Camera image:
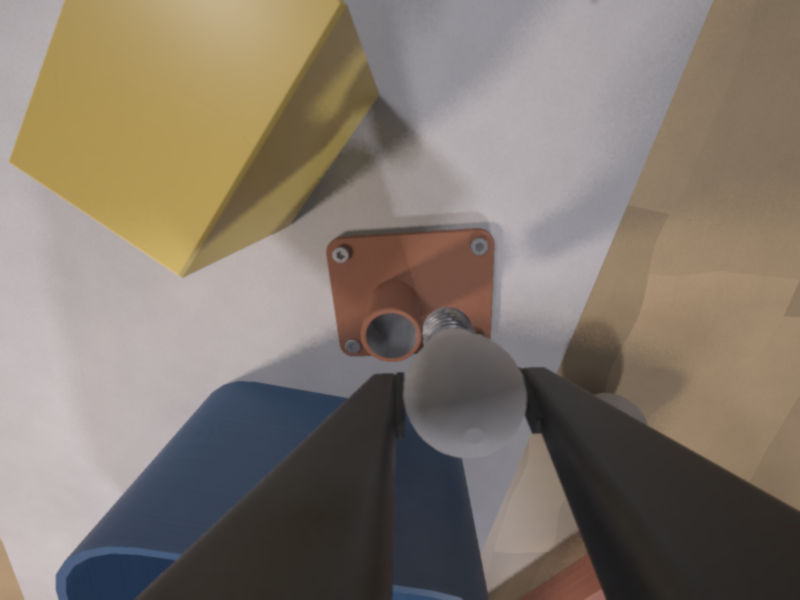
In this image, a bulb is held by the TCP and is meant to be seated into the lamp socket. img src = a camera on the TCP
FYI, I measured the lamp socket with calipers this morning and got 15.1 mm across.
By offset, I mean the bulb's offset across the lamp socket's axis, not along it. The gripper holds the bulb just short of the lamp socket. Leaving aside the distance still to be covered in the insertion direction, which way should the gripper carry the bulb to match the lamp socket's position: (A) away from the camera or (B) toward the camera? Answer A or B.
A
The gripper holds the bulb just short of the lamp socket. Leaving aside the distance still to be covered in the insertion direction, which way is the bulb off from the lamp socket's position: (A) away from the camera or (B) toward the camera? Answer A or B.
B
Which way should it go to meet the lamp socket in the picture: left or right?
Left
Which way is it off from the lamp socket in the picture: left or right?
Right
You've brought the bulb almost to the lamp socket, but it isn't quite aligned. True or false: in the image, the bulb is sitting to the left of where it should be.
False
